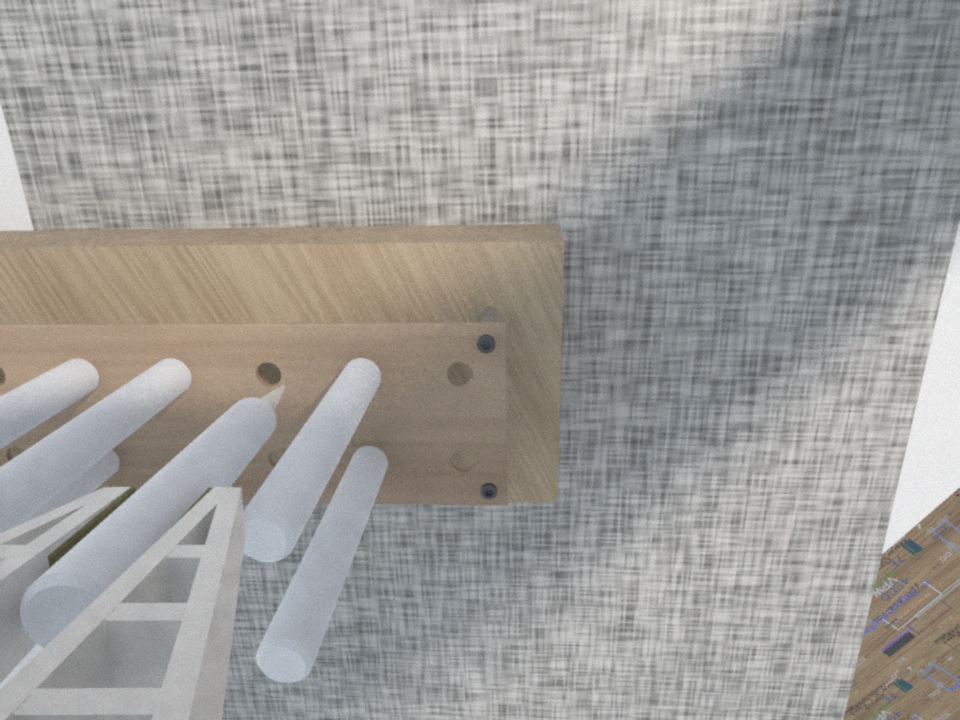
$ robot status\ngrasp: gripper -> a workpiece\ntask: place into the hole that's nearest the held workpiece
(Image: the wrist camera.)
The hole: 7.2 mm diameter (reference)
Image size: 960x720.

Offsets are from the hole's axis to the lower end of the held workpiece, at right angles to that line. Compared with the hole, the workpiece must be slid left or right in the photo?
Left

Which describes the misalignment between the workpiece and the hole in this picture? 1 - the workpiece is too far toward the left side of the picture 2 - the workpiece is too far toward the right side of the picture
2

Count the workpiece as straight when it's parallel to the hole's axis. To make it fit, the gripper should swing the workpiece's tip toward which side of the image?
Right

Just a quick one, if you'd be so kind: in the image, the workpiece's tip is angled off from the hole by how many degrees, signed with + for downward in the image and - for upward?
+8.4°

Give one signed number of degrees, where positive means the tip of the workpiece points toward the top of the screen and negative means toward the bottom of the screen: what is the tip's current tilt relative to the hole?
-8.4

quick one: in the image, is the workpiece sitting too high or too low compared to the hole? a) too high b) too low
b
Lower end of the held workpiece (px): (283, 387)
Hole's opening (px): (268, 374)
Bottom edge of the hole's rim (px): (269, 386)
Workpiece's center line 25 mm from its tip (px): (257, 414)
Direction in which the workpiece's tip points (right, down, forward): [-0.07, -0.20, 0.98]
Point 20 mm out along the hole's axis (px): (239, 403)
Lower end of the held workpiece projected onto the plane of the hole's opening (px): (292, 377)
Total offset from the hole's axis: 6.7 mm
